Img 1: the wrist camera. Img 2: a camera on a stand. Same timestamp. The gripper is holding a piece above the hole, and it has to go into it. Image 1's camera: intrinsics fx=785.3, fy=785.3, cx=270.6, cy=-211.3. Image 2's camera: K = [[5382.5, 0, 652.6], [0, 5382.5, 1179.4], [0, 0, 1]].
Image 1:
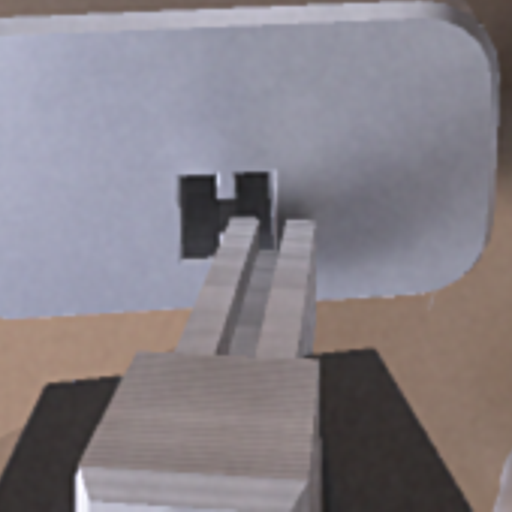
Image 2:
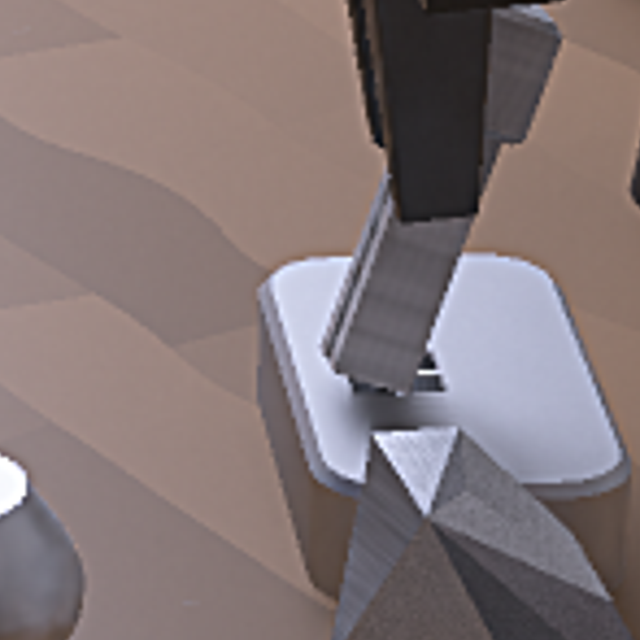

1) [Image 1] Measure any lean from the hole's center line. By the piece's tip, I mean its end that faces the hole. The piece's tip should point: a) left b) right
a
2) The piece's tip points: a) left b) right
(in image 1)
b
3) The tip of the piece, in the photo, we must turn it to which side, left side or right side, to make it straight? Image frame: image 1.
left
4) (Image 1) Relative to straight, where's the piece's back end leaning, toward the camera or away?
It's leaning toward the camera.
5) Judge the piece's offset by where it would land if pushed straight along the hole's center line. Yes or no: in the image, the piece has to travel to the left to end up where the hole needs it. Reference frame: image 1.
Yes
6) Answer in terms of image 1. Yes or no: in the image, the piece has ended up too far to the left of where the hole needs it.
No
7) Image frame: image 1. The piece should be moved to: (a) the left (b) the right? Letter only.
a
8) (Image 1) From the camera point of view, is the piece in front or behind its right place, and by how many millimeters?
Behind, 4.2 mm
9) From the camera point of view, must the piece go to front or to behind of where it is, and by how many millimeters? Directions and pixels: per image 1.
To front, 4.2 mm
